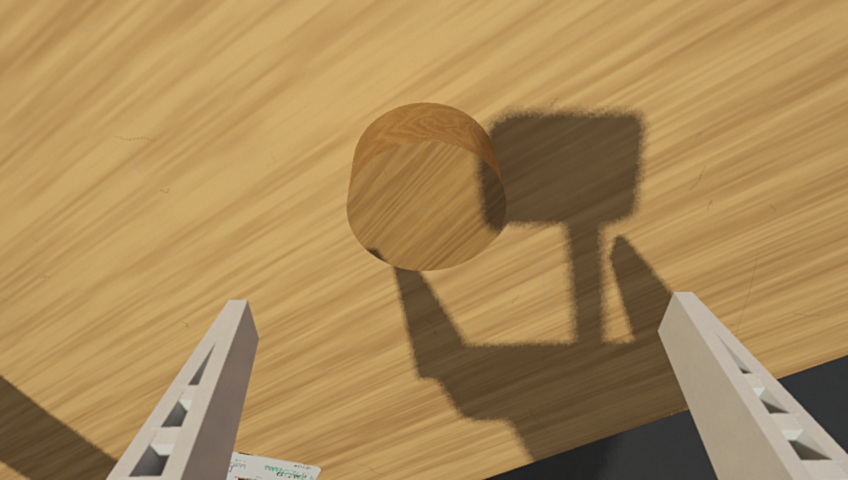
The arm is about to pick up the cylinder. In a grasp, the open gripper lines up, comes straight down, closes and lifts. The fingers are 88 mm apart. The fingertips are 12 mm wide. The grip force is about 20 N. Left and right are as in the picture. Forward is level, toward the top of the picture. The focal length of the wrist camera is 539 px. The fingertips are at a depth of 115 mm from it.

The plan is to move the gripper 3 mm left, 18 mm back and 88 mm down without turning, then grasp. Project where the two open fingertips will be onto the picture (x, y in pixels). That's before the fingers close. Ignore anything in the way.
(307, 170) and (552, 167)

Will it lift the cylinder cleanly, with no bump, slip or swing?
Yes

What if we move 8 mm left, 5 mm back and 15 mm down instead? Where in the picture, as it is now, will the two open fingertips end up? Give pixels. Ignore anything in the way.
(236, 287) and (603, 280)

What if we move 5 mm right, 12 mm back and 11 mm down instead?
(293, 320) and (654, 313)
